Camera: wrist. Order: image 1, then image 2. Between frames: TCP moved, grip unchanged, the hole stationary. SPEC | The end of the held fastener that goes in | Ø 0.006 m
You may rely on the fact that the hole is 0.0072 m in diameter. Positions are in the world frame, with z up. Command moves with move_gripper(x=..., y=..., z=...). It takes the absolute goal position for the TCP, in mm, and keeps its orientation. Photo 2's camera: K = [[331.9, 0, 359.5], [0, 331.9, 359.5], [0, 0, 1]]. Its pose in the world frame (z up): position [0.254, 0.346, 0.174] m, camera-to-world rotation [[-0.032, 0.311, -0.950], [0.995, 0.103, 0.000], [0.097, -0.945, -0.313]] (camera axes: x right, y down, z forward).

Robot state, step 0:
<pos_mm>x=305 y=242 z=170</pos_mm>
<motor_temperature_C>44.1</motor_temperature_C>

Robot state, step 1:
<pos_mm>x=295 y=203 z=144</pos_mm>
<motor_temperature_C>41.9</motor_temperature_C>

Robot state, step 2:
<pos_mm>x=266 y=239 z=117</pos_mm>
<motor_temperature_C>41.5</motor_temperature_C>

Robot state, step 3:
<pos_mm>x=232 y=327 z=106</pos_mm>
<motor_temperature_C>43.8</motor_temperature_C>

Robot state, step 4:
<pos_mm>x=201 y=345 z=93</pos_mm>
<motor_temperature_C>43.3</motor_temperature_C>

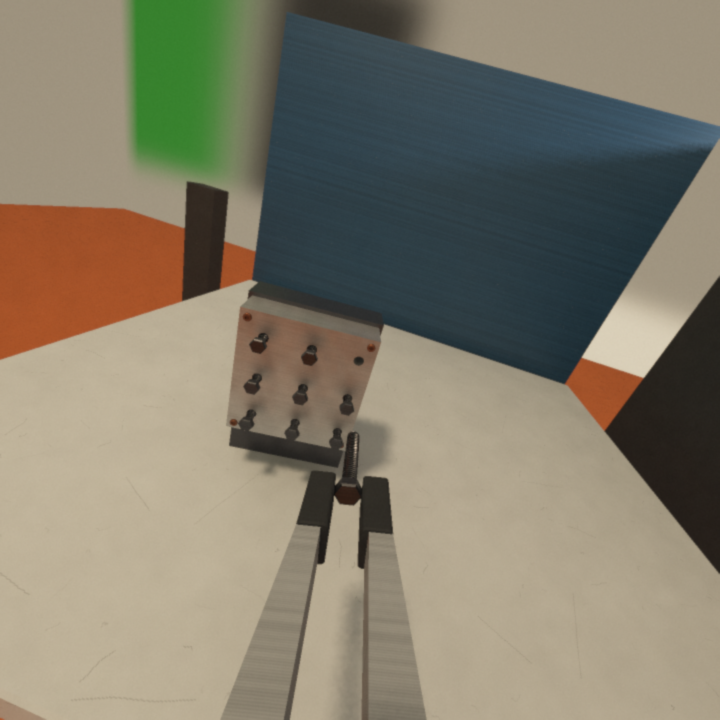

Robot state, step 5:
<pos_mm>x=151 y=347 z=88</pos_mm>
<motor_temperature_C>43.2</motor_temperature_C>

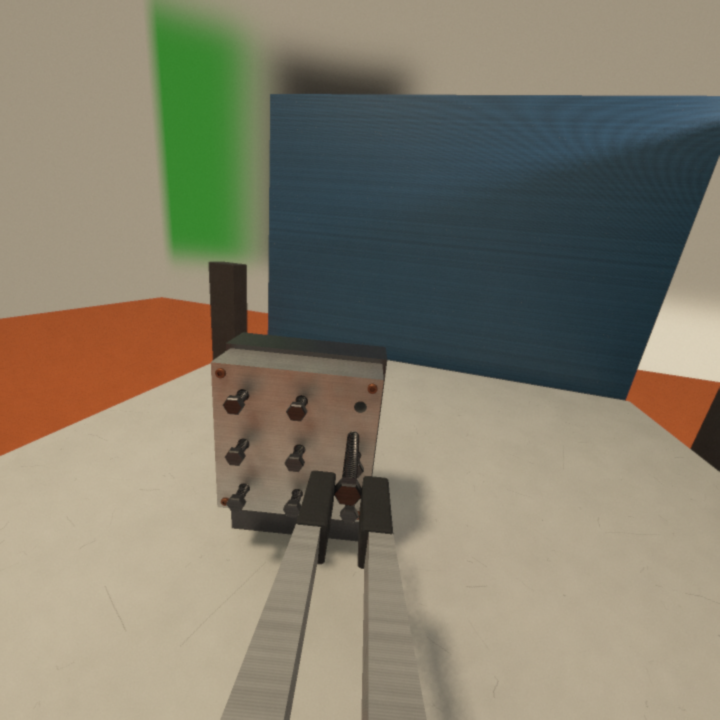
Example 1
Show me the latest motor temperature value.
43.2 C
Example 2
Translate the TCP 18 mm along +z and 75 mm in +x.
move_gripper(x=226, y=347, z=106)
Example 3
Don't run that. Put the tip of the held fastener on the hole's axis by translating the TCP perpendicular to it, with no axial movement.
move_gripper(x=151, y=349, z=89)
